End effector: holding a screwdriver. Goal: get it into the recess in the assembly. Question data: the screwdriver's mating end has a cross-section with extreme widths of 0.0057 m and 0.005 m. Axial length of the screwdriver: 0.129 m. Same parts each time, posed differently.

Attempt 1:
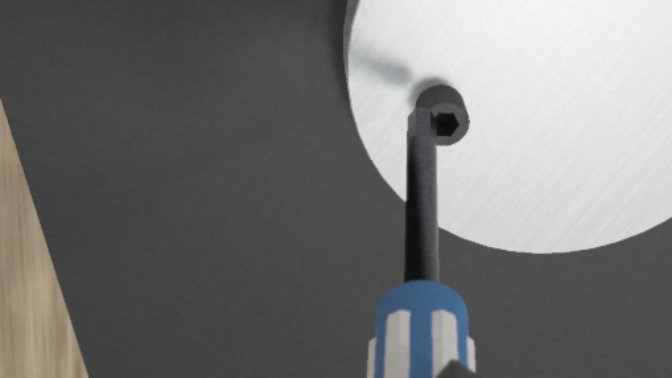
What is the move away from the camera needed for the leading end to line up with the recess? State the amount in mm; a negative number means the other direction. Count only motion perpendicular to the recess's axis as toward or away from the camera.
5.0
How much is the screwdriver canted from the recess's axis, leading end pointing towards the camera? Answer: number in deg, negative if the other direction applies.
4
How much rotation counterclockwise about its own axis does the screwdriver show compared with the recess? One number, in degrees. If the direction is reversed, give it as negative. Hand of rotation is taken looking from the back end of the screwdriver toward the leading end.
-1
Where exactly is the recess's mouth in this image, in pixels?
[444, 124]

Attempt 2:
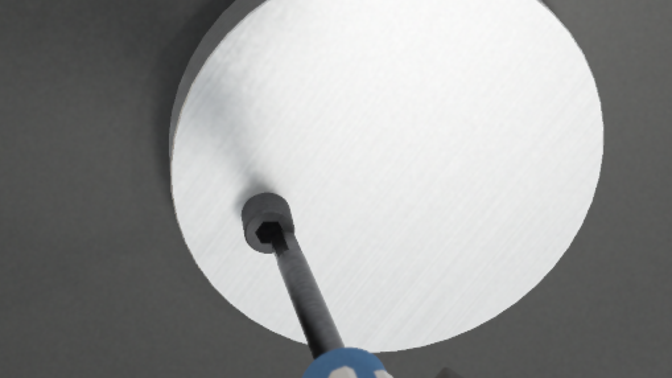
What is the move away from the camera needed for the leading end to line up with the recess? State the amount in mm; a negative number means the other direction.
-2.3
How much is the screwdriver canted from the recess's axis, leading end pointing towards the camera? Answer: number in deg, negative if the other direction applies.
-5
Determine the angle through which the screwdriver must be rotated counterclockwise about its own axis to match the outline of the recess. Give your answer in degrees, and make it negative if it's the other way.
16
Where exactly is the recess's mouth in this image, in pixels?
[269, 232]

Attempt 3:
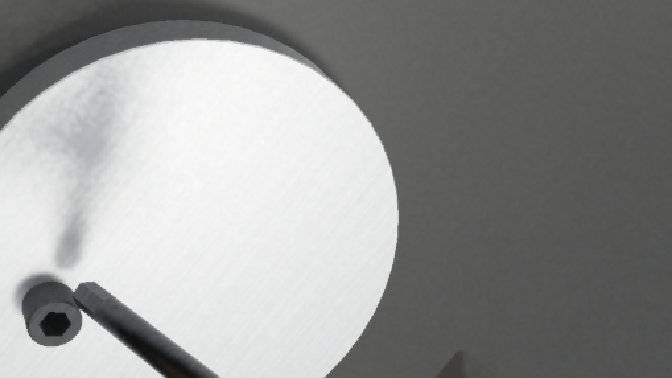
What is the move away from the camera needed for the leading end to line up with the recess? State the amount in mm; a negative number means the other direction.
5.3
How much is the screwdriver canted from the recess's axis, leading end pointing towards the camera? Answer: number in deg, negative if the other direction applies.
0
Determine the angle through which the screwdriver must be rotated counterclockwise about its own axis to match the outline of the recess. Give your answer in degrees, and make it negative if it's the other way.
1
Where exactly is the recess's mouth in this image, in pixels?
[55, 324]

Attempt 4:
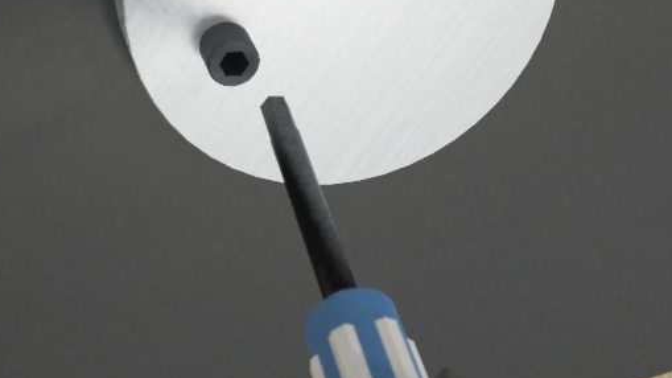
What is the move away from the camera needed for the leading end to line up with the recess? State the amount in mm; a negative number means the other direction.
-5.2
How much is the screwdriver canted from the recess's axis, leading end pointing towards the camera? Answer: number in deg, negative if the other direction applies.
4
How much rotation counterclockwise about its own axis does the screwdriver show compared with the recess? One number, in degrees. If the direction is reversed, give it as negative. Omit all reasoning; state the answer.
-1
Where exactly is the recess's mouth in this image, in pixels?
[234, 64]

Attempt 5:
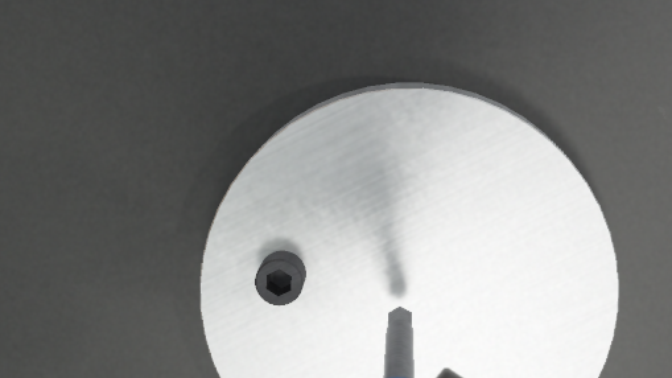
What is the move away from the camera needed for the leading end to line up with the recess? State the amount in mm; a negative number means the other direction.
-1.6
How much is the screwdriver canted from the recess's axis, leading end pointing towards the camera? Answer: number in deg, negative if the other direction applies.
0
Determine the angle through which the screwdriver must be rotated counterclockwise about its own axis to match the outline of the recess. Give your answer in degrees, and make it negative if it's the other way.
-5
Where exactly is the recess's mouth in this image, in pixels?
[278, 282]
